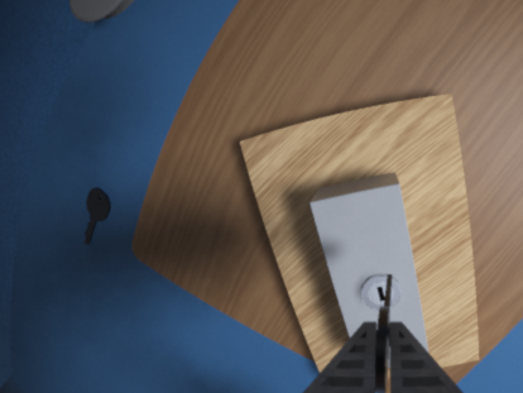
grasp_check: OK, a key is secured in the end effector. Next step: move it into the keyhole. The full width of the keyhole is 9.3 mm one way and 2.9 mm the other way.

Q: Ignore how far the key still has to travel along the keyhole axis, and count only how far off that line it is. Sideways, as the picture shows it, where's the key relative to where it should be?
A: Too far right
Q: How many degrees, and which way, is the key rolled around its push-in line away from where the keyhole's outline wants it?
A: 11° clockwise.
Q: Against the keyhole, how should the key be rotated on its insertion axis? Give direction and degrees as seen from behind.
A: Anticlockwise 11°
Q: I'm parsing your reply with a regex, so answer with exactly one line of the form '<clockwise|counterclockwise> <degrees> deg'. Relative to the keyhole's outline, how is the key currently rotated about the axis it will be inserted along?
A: clockwise 11 deg
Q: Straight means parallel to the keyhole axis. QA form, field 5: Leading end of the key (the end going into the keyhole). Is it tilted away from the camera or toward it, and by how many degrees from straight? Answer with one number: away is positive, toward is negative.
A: -3°
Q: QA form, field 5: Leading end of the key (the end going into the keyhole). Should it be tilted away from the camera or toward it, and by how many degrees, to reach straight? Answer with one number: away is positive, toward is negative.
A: 3°
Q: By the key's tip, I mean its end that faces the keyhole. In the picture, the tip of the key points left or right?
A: right
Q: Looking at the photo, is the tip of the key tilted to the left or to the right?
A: To the right.
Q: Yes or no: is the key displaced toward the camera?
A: Yes
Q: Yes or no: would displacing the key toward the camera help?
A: No
